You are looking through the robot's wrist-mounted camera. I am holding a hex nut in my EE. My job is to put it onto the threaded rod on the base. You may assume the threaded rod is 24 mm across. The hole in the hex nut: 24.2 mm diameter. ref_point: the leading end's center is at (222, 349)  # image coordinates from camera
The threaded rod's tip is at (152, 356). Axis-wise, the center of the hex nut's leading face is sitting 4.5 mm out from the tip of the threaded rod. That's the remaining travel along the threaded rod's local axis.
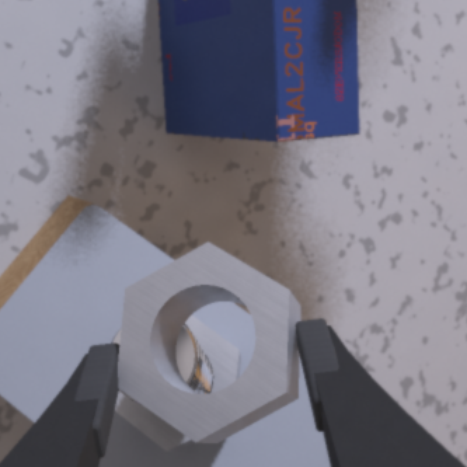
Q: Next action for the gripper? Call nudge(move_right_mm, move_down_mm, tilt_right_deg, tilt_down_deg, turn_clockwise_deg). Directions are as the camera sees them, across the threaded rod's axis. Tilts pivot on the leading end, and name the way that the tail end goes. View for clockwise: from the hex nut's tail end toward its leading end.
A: nudge(-18.2, 1.1, 10, -1, 0)
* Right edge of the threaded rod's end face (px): (194, 356)
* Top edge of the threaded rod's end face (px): (153, 314)
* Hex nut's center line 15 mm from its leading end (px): (208, 341)
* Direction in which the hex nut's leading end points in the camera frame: [0.20, 0.30, 0.93]
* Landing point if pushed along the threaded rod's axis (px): (223, 352)
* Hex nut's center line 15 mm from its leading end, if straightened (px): (218, 340)
